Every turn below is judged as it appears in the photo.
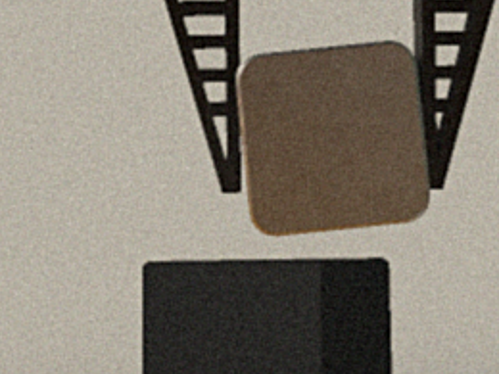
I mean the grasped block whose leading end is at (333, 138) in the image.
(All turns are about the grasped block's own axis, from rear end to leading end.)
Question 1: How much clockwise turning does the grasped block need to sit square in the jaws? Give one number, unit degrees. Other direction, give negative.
5
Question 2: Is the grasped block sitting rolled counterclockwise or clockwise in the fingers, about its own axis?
counterclockwise
